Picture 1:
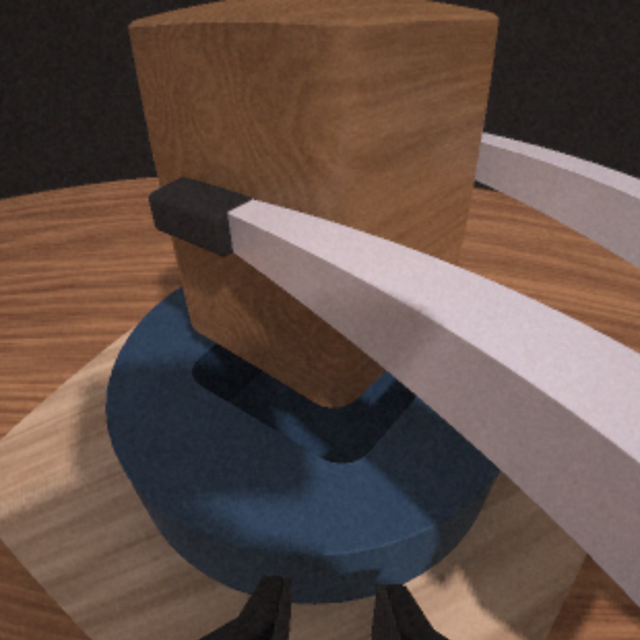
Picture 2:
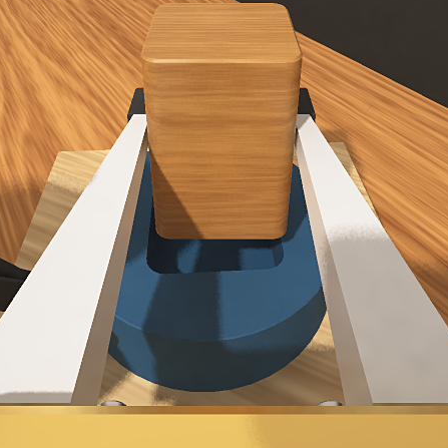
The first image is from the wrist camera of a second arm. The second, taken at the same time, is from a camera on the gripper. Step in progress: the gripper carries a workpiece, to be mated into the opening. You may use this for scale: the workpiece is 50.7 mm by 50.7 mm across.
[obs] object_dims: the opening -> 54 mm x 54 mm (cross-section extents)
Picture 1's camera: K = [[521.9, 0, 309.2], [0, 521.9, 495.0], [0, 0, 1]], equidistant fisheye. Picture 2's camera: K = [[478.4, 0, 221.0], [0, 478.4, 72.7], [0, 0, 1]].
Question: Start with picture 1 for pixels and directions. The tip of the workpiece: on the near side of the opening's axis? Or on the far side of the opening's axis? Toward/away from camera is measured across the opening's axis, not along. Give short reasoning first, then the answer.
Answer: Picture 1: tip at (321, 312), opening at (323, 355)
Picture 2: tip at (221, 193), opening at (213, 218)
Let g be the gap along the axis, d the offset away from picture 1's camera, and s the offset to the right in picture 1
s ≈ -0.4 mm
In picture 1 it looks 11.2 mm out along the axis: 0.72 g + 0.69 d = 11.2
In picture 2 it looks 3.4 mm across the axis (right is positive): 0.78 d + 0.63 s = 3.4
Solving: g = 11.1 mm, d = 4.7 mm
=> Far side

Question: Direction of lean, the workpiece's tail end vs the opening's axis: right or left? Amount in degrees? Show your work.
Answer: Tip at (321, 312)
50 mm back along its center line: (319, 124)
If it were straight, that would be at (319, 124)
The difference has a component of 0.3 px right
At about 5.12 px/mm, that's 0.3 / 5.12 = 0.1 mm
Its tail end leans asin(0.1 / 50) = 0° that way
=> 0°

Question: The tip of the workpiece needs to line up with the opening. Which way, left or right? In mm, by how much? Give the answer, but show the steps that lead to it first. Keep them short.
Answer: Tip at (321, 312), opening at (323, 355)
Gap along the axis ≈ 11.0 mm
Pushed straight in, it lands at (322, 343)
Its miss has a component of 1.6 px left
Scale that way ≈ 3.76 px/mm
Offset = 1.6 / 3.76 = 0.4 mm
=> 0.4 mm right

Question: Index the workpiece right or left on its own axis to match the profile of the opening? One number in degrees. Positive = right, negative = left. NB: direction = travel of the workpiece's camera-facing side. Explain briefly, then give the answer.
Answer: Across its tip, its midline runs from (253, 278) to (402, 354)
Matched to the opening, that would run from (250, 281) to (405, 351)
So it's rolled about 3° left
=> 3
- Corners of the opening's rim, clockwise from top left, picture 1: (180, 373), (305, 274), (460, 344), (349, 475)
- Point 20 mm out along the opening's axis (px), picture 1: (323, 295)
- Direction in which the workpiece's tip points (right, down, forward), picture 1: [0.02, 0.52, 0.86]
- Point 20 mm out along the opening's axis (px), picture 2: (213, 182)
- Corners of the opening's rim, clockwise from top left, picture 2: (154, 178), (267, 174), (287, 268), (144, 274)
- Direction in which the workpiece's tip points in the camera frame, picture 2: [0.00, 0.88, 0.48]
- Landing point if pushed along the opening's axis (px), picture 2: (221, 212)

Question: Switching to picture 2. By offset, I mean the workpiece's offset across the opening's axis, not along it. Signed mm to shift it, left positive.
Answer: 3.4 mm
